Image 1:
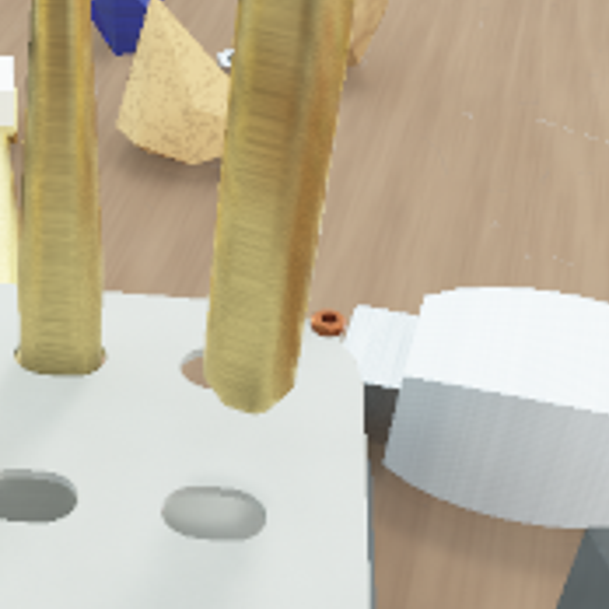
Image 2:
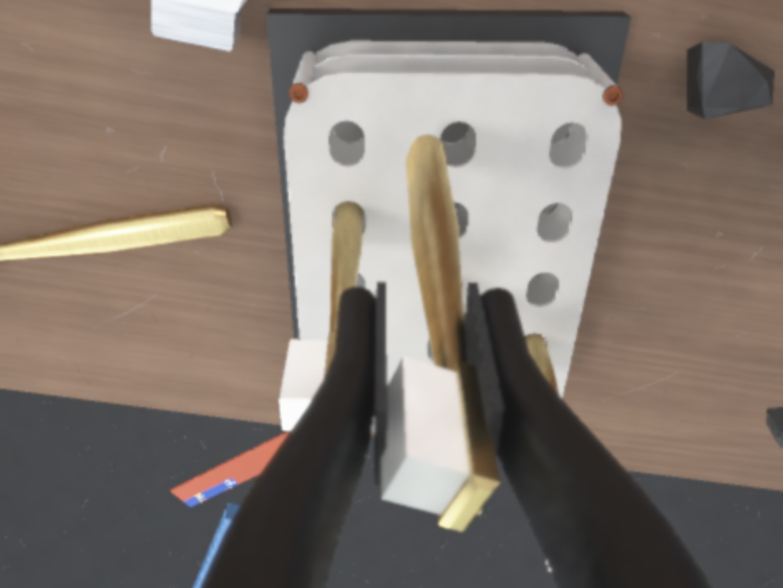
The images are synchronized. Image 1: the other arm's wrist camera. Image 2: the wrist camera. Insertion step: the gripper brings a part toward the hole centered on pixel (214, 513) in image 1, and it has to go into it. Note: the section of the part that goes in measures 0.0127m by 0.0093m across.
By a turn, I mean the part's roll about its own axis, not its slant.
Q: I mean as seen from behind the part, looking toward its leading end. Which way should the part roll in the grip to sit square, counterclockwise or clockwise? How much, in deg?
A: Counterclockwise, 21°
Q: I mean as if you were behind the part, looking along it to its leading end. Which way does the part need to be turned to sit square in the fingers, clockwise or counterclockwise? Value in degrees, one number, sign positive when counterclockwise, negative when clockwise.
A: 21
